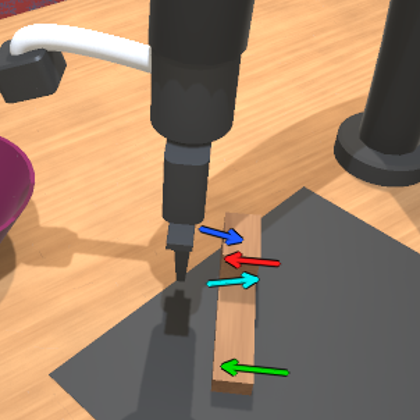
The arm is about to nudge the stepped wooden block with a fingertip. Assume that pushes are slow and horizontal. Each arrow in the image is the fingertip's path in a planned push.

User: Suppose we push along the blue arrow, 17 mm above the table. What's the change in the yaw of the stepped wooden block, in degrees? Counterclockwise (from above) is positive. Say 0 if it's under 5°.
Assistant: -13

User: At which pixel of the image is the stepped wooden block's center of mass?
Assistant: [237, 284]

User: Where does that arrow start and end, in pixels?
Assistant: From [201, 229] to [240, 239]
